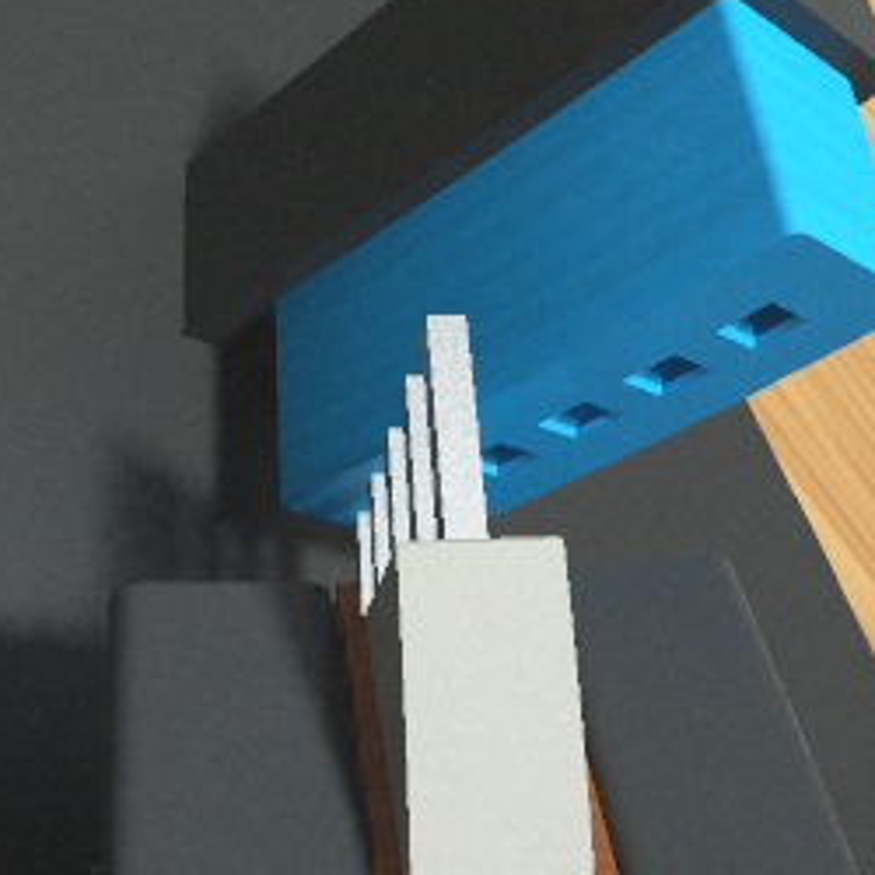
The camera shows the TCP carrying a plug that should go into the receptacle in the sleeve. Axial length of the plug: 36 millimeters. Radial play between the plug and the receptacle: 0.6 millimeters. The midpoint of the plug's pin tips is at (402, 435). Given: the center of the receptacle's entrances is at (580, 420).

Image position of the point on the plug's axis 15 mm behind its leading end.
(414, 638)
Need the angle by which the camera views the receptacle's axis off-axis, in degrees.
66
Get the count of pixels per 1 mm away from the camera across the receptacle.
5.7
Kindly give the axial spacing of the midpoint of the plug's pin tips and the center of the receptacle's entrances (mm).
0
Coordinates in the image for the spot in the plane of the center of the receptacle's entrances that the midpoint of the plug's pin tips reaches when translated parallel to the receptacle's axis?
(402, 432)
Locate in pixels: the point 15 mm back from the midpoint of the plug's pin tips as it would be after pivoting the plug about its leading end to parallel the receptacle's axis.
(415, 639)
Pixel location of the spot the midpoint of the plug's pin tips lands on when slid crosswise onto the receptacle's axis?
(580, 423)
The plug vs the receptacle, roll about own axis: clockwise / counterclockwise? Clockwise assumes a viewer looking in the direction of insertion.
Counterclockwise
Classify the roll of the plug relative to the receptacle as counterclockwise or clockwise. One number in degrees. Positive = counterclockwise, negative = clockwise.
35
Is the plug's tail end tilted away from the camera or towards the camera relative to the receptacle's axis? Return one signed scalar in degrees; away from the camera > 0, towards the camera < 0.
0
